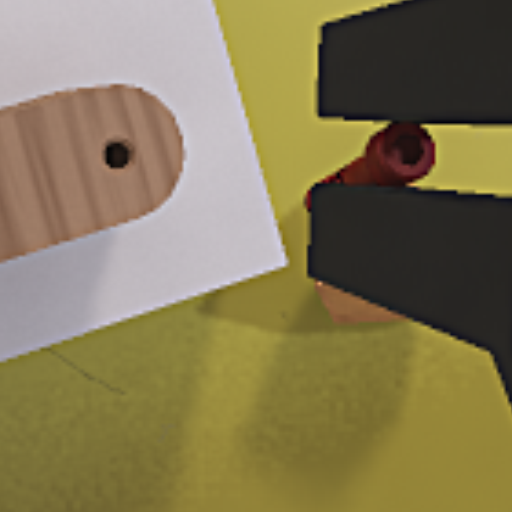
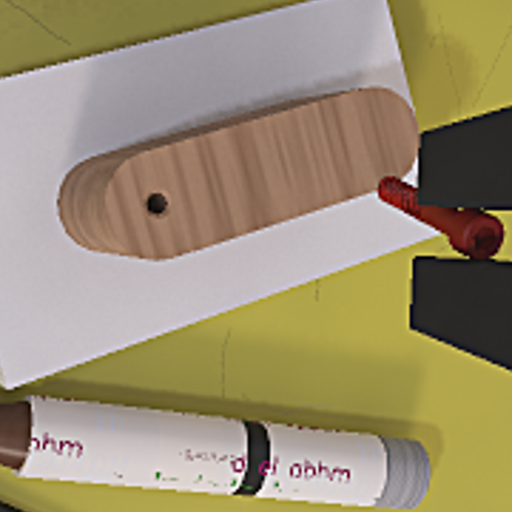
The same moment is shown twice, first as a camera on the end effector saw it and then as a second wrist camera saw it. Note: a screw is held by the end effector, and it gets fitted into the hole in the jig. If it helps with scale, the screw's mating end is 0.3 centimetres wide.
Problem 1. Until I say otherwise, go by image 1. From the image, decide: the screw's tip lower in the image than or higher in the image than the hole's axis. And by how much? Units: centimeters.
lower, 0.22 cm
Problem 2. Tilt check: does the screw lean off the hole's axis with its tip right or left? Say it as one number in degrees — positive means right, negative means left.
-1
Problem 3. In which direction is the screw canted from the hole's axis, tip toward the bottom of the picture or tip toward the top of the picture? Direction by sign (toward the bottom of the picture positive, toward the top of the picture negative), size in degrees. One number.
14
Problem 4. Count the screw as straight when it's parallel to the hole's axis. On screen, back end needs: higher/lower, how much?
Lower, 14°
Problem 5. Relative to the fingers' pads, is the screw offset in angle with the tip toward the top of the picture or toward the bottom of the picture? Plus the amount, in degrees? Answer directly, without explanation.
down, 14°
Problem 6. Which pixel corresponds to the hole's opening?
(117, 155)
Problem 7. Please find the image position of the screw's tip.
(320, 202)
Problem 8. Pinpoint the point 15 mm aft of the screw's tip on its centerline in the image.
(385, 163)
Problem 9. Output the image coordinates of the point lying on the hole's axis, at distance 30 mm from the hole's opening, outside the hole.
(171, 161)
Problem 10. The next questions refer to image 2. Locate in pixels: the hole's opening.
(158, 203)
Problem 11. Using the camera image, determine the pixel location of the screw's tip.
(388, 188)
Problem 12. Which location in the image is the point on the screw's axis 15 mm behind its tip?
(460, 226)
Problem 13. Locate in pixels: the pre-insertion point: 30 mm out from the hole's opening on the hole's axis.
(224, 205)
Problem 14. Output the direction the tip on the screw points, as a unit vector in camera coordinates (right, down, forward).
[-0.41, -0.27, 0.87]
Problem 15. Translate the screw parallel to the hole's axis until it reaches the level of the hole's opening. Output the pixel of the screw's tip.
(153, 190)
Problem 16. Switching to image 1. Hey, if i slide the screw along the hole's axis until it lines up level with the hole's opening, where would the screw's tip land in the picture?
(123, 172)
